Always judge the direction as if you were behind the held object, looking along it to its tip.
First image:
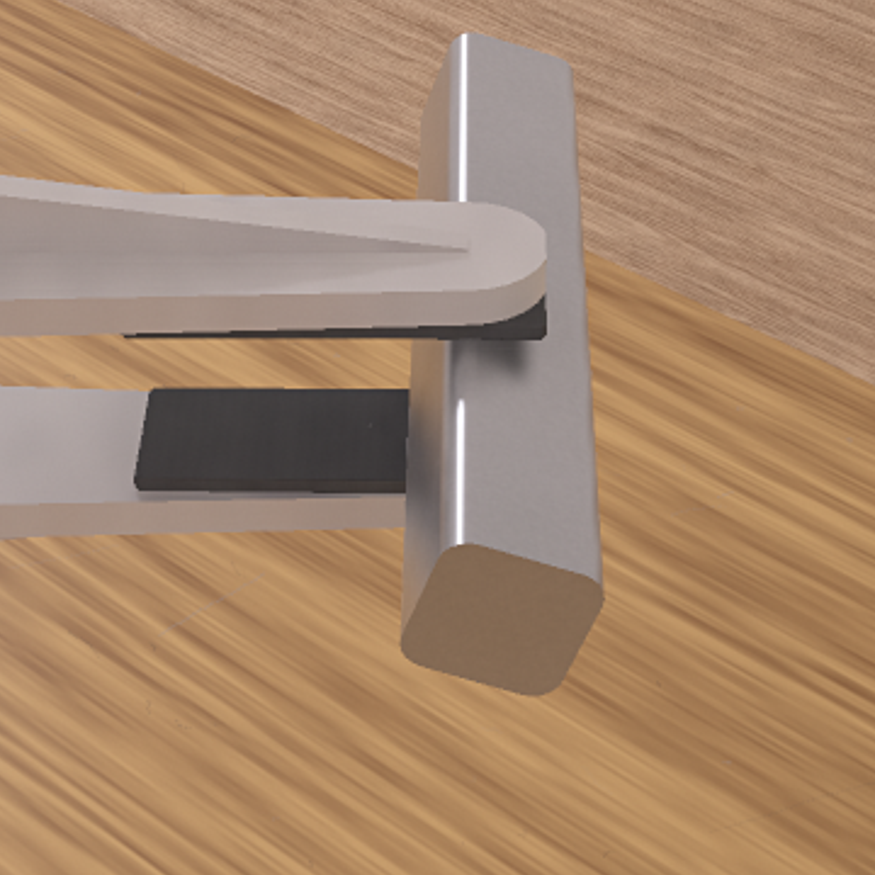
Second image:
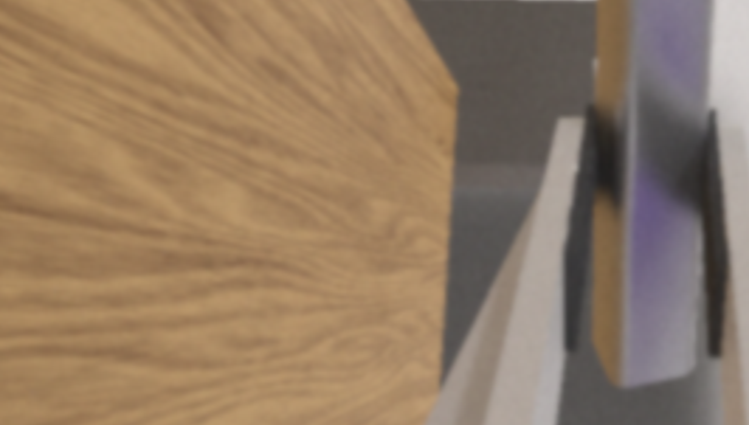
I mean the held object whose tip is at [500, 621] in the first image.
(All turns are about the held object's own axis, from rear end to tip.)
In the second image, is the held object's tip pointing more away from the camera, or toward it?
away

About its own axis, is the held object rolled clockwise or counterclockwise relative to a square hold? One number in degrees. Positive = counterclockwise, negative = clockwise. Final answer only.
+20

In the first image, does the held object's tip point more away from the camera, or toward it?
toward
